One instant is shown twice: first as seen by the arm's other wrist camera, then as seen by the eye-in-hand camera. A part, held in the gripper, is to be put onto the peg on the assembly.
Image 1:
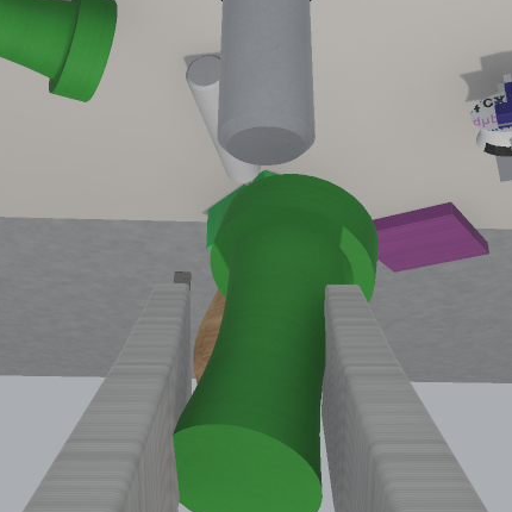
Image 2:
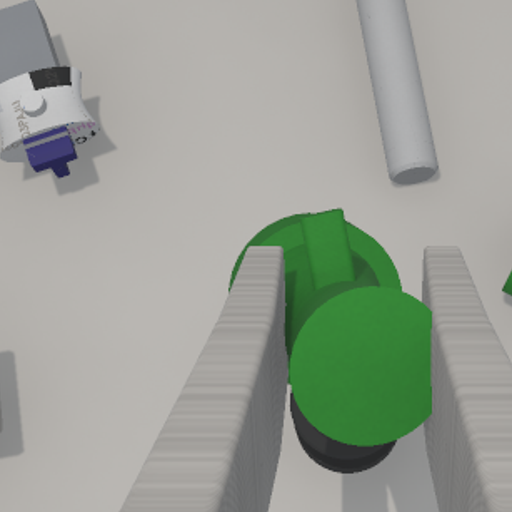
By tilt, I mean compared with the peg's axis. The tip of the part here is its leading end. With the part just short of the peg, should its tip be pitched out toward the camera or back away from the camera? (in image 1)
Out toward the camera

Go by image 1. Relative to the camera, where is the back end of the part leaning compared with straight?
Toward the camera

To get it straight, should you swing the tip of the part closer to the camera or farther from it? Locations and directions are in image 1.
closer

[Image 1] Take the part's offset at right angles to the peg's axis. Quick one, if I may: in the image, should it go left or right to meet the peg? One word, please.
left

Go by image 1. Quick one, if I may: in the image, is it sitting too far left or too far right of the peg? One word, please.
right

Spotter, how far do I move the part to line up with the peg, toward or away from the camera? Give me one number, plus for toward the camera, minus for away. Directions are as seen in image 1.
+8.8 mm

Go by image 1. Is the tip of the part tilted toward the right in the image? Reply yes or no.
yes
